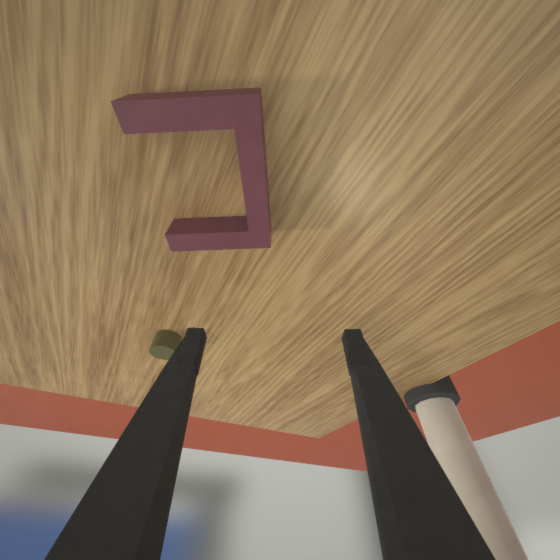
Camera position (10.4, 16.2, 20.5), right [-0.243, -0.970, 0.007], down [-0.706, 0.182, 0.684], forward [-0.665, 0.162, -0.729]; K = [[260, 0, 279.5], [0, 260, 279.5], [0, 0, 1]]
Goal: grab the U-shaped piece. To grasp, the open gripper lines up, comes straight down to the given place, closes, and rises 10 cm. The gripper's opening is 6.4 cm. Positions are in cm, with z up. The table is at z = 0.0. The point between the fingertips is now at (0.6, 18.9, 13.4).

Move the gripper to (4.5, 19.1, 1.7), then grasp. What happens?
It's held firmly, and lifts cleanly.

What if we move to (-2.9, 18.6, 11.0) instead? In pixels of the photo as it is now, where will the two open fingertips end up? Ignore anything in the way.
(241, 331) and (344, 332)

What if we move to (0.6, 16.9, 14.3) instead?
(244, 344) and (392, 345)

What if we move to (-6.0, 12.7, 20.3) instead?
(384, 545) and (540, 544)

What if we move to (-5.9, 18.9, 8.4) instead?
(255, 327) and (337, 328)

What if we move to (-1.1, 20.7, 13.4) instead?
(187, 356) and (310, 356)

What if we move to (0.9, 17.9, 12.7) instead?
(226, 314) and (361, 315)

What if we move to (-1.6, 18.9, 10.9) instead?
(230, 318) and (337, 318)

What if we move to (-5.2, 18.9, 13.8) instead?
(245, 393) and (351, 394)
